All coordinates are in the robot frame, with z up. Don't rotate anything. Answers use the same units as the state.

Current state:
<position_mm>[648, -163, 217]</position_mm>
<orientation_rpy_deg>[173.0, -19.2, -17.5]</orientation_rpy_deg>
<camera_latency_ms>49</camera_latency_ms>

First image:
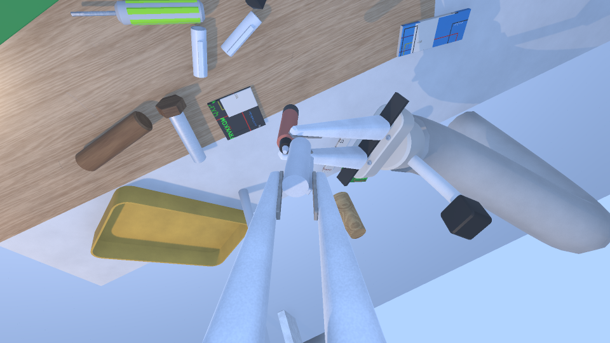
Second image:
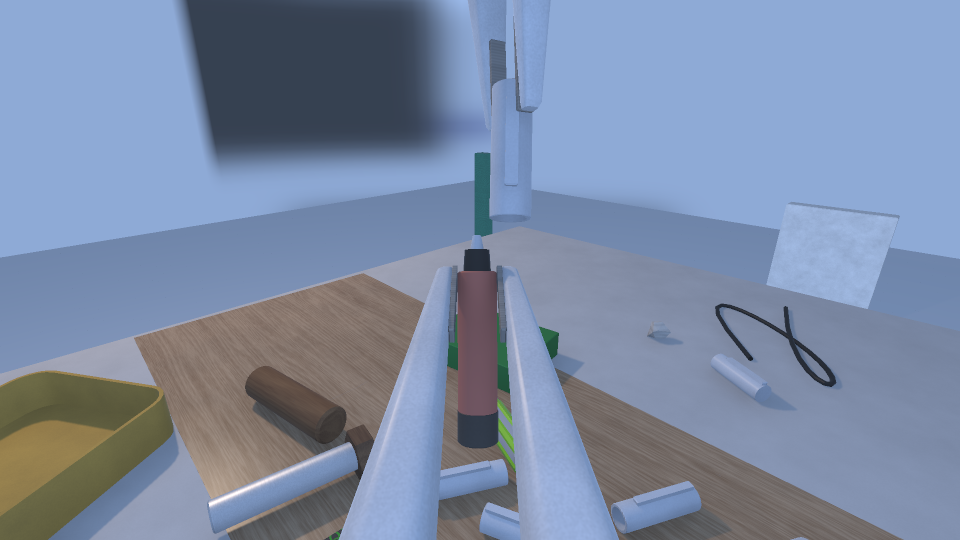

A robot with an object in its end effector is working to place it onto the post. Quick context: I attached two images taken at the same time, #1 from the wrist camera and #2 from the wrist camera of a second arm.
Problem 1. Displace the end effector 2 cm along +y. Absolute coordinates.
[648, -143, 217]

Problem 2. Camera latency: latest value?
49 ms
